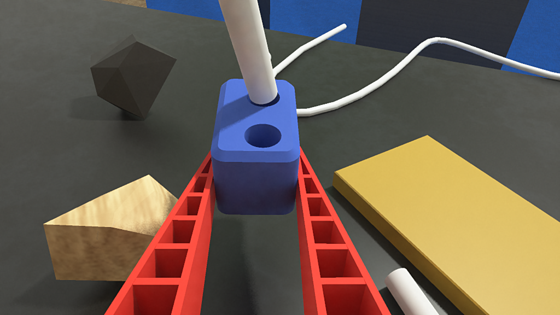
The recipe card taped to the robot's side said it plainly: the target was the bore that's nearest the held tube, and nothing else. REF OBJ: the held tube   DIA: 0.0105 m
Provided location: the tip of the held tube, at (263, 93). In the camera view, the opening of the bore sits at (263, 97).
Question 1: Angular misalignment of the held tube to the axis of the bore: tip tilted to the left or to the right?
right
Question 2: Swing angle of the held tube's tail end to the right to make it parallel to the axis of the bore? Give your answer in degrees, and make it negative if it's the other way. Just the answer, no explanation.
+11.0
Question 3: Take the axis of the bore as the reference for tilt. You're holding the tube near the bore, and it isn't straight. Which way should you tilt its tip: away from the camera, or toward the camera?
toward
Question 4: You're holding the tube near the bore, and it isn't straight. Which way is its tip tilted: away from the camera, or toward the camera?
away
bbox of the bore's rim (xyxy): [246, 87, 279, 106]
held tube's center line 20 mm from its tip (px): (251, 50)
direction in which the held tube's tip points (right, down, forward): [0.15, 0.54, 0.83]
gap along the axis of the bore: 2.1 mm
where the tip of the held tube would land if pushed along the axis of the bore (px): (263, 97)
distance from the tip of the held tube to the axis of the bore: 0.5 mm
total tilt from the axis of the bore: 17.6°
